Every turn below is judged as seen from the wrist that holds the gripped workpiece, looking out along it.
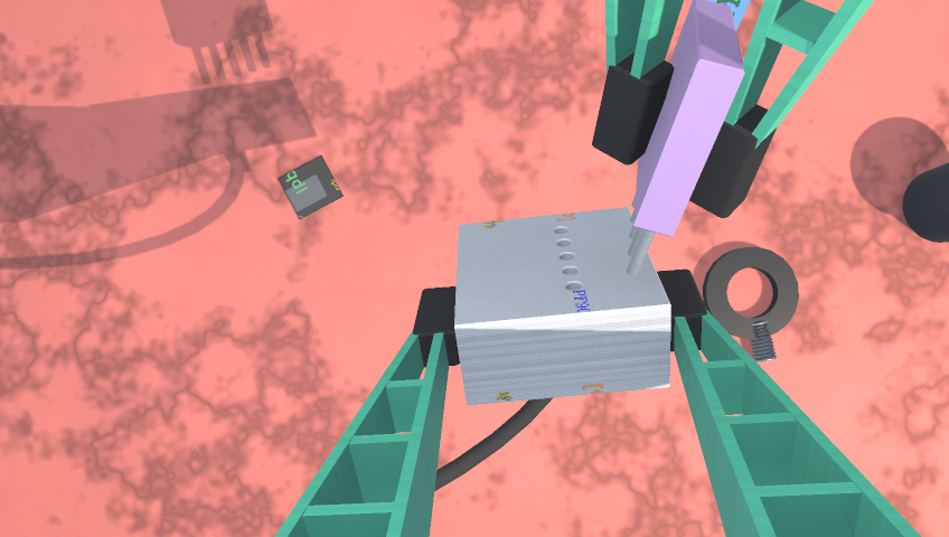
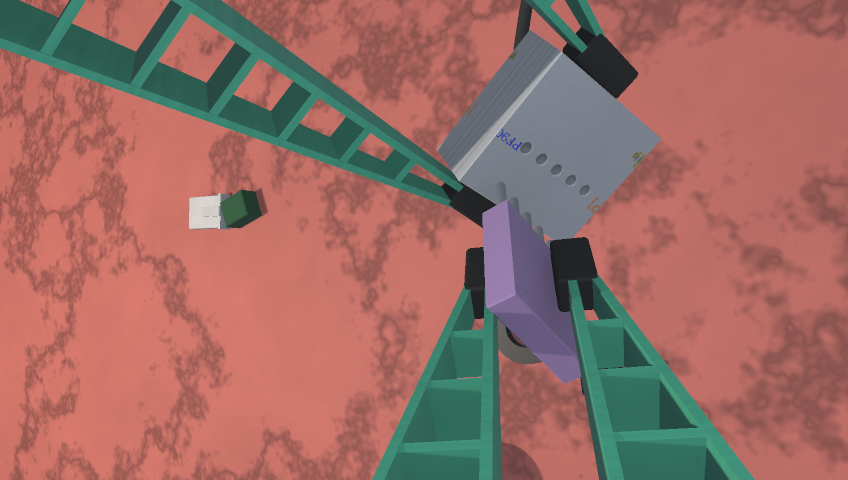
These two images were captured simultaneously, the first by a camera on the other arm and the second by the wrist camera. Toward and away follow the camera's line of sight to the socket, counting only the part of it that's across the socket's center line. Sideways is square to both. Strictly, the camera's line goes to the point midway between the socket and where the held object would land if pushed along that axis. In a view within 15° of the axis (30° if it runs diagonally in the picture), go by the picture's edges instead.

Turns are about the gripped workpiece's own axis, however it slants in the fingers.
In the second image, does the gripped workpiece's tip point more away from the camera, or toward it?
away
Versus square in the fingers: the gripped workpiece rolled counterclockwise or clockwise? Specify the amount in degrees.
counterclockwise, 28.3°
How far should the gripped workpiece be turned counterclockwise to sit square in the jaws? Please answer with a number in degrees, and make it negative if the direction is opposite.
-28.3
